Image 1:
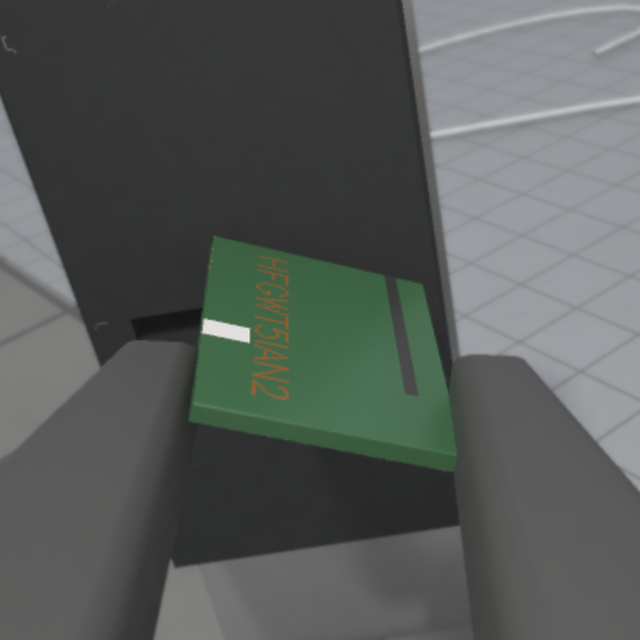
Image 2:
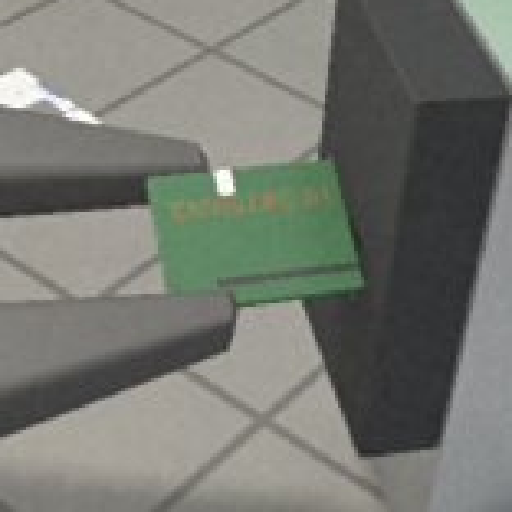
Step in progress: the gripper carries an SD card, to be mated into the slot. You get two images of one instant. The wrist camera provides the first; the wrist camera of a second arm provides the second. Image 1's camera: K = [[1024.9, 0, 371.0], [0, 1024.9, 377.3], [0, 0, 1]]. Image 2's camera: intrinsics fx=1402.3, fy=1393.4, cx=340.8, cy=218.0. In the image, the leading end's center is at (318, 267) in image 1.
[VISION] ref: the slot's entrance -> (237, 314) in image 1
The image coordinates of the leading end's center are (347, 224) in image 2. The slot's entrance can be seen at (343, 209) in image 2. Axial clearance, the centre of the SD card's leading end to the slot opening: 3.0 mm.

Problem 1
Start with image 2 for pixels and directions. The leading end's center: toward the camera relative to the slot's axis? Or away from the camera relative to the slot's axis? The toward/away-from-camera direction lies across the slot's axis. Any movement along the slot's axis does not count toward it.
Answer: Toward
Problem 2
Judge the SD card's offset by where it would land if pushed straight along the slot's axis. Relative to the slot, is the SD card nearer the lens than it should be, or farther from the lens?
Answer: Nearer
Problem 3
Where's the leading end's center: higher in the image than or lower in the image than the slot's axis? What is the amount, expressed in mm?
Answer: Lower, 2.5 mm
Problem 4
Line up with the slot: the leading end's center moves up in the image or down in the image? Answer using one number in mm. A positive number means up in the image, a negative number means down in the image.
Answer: 2.5
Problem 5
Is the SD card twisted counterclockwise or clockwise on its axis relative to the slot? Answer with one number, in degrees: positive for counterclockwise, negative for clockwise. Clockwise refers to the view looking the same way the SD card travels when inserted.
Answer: -26
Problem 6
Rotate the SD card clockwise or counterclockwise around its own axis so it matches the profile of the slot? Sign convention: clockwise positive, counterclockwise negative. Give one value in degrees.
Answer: -26
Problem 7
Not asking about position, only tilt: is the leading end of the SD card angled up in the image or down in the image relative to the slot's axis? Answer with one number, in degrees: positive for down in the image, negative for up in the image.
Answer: -1
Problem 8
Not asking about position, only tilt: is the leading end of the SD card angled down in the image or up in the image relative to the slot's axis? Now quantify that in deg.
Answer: Up, 1 deg
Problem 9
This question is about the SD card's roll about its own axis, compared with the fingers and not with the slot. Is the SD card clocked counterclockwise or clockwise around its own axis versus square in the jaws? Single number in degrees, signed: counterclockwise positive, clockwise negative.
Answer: -13
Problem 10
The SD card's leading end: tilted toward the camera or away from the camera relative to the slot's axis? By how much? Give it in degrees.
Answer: Away, 1 deg
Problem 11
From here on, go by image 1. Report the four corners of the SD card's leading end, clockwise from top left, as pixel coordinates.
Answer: (214, 235), (422, 283), (416, 298), (210, 252)
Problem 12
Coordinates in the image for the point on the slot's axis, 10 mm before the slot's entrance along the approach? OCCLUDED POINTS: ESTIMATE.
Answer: (231, 359)
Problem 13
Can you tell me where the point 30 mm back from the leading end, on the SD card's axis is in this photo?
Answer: (327, 425)
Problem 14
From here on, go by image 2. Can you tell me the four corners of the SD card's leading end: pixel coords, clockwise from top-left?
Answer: (333, 158), (365, 286), (362, 291), (330, 164)
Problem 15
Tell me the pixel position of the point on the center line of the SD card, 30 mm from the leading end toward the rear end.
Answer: (170, 244)
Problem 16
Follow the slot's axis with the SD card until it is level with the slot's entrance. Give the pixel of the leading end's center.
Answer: (364, 222)
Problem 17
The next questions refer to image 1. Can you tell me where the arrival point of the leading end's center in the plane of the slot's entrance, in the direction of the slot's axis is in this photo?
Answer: (318, 255)
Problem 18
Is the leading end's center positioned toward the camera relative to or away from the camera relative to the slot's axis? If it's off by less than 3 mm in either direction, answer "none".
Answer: Toward
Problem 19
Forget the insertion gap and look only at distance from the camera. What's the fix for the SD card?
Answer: Move it away from the camera.
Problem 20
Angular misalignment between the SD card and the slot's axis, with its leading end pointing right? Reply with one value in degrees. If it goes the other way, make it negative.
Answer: -2
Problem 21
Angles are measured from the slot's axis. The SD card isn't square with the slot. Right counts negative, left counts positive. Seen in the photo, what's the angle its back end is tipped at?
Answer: -2°
